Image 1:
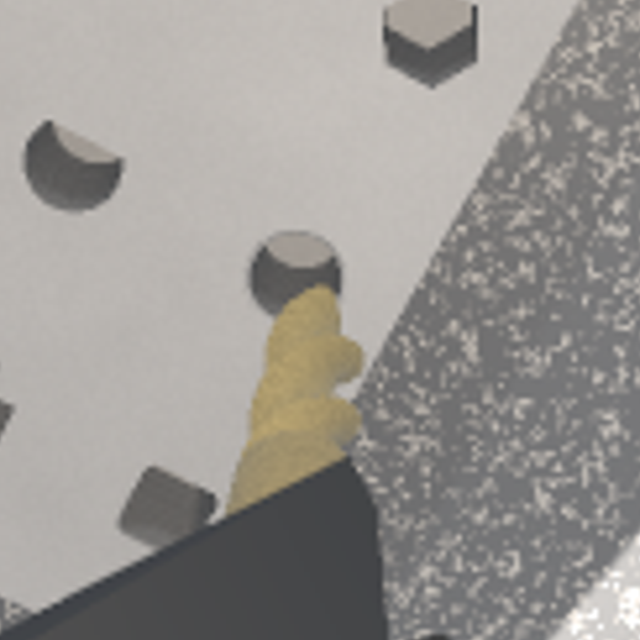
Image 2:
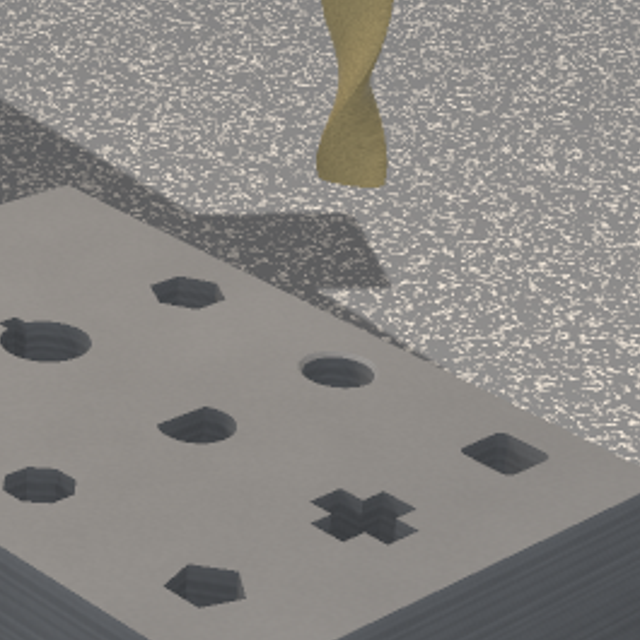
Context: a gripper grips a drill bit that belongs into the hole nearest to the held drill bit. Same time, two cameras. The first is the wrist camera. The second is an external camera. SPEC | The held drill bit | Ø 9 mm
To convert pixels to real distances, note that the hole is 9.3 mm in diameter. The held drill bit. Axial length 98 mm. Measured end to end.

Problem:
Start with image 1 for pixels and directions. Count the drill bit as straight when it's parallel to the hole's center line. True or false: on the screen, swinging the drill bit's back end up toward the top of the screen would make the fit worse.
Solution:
True
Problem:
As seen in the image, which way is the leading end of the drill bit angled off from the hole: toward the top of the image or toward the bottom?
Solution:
bottom
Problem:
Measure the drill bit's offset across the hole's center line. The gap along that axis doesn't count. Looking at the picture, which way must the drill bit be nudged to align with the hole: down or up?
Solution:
Down
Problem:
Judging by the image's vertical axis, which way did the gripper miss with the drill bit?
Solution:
Up
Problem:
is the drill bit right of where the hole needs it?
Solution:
yes
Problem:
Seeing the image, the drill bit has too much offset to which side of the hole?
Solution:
The right
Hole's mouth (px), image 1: (295, 280)
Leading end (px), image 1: (318, 332)
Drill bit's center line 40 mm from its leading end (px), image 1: (302, 439)
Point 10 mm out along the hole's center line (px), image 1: (291, 306)
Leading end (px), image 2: (351, 179)
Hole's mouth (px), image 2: (338, 369)
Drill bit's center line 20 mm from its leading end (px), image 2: (355, 29)
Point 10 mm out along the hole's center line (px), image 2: (345, 299)
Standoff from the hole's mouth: 25 mm
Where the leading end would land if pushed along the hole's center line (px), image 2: (334, 357)
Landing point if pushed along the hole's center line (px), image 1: (325, 266)
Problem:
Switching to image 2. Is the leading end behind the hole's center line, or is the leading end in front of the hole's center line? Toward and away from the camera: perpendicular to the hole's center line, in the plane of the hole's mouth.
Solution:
Behind
